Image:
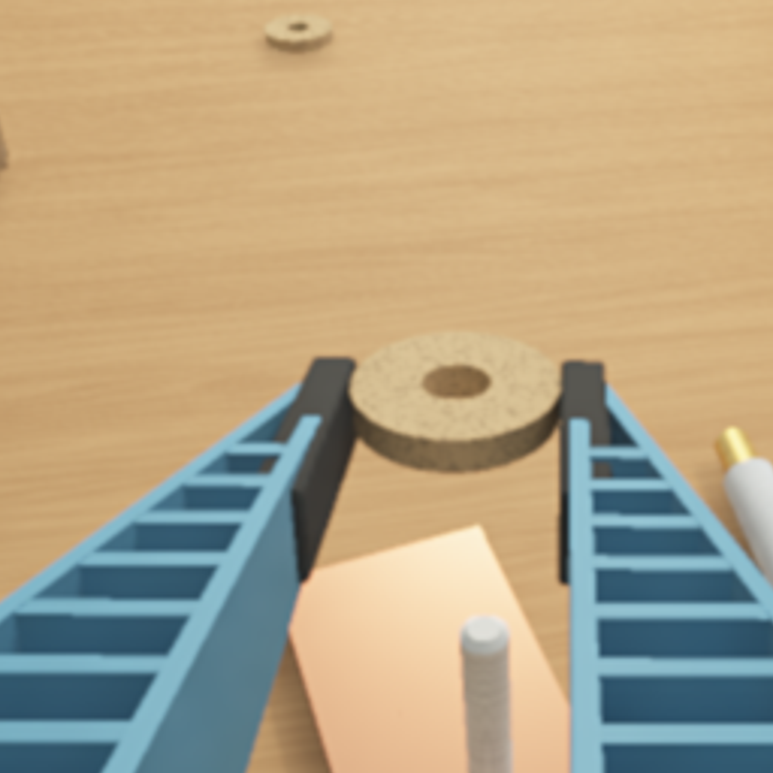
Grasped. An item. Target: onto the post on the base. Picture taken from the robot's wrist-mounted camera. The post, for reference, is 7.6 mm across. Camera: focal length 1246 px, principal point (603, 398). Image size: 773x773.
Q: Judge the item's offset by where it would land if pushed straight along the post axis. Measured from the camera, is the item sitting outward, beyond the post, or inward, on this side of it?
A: Inward
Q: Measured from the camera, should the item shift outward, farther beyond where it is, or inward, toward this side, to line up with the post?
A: Outward
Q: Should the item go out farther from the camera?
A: Yes
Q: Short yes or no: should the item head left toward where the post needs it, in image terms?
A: No
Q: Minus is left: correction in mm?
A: 2 mm
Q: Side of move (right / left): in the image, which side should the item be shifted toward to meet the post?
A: Right
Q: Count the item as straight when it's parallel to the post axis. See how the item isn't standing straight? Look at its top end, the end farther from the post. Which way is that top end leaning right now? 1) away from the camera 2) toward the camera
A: 1
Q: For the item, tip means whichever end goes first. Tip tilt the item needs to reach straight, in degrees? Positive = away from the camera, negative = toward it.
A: +7°
